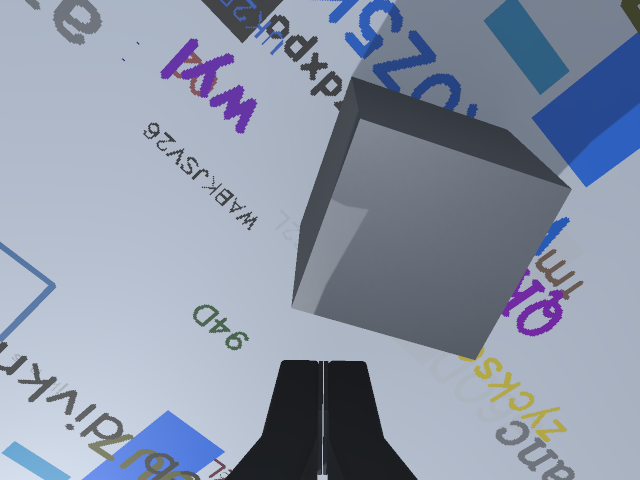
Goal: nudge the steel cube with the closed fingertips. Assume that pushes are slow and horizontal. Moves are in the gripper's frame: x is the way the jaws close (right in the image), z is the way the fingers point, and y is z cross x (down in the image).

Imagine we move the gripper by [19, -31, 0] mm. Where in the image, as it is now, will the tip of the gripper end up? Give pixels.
[419, 270]

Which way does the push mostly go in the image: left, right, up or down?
up

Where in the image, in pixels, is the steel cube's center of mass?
[409, 210]

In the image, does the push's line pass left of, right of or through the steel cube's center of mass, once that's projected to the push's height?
Right of it

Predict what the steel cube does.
It slides, and turns counterclockwise by about 20° (seen from above).
